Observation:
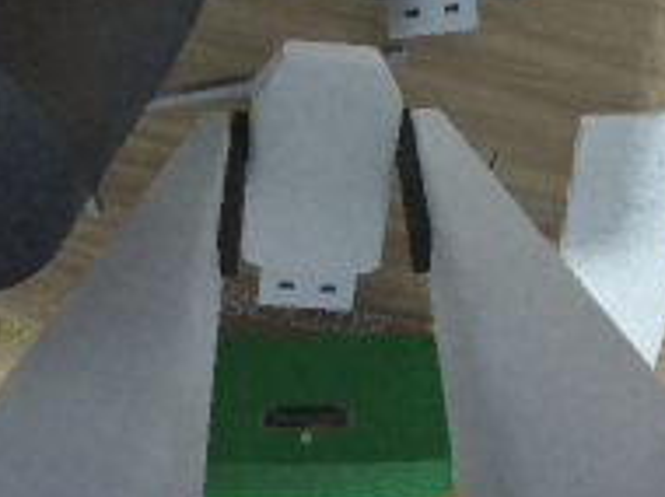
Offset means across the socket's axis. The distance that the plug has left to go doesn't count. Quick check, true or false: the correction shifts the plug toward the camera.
False

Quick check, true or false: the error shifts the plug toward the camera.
True

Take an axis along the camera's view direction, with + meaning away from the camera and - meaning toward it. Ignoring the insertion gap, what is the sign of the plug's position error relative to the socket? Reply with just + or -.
-

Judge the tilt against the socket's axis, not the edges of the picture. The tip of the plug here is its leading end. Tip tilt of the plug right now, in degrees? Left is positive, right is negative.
+6°

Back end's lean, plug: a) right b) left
a

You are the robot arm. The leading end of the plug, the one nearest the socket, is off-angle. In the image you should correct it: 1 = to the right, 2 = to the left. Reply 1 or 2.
1

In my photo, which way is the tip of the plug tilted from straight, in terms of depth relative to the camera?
Toward the camera

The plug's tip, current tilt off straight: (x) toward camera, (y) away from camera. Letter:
x
